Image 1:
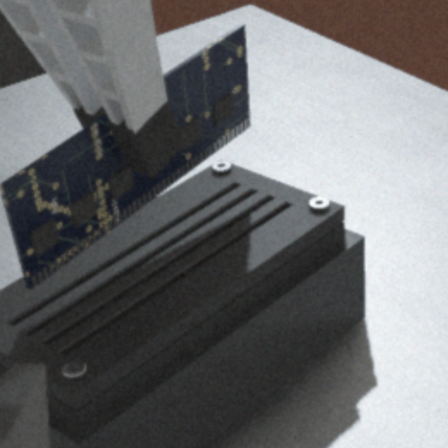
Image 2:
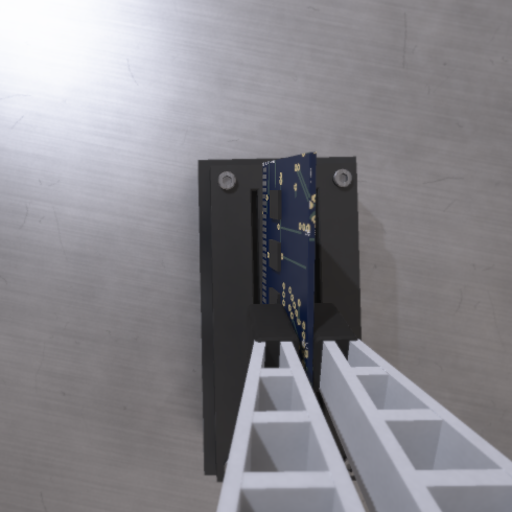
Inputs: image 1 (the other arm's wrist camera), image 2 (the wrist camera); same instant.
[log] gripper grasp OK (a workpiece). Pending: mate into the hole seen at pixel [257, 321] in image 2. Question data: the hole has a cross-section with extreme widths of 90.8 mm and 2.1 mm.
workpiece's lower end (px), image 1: [146, 202]
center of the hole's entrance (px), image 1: [133, 248]
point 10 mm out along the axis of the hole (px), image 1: [128, 218]
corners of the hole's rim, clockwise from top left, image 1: [13, 319], [231, 185], [236, 187], [18, 322]
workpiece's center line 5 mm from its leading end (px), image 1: [144, 188]
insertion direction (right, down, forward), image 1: [0.06, 0.78, 0.62]
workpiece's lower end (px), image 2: [264, 307]
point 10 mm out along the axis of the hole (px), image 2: [262, 327]
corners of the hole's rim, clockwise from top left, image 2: [251, 195], [258, 195], [263, 448], [257, 448]
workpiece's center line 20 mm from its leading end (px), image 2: [286, 328]
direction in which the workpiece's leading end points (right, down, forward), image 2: [-0.12, -0.10, 0.99]
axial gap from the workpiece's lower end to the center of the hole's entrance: 1.21 cm
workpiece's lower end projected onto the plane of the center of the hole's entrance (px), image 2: [258, 300]
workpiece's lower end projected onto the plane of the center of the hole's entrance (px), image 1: [151, 238]
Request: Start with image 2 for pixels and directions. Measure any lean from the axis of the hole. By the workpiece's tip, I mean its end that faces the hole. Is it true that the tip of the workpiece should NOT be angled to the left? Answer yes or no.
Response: yes
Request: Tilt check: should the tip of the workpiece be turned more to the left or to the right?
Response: right
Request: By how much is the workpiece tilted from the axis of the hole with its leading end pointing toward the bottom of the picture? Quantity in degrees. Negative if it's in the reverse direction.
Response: -6.5
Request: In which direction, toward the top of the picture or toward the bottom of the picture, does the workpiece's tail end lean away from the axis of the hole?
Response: down
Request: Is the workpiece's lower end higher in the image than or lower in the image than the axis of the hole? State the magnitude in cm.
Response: 0.70 cm higher
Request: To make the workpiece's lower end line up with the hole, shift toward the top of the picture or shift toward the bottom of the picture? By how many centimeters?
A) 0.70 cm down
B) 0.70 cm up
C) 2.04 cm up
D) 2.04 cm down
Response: A
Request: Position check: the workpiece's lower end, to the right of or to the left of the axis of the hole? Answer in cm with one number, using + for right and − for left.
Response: 0.04
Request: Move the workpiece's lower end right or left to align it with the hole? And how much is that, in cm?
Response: 0.04 cm left
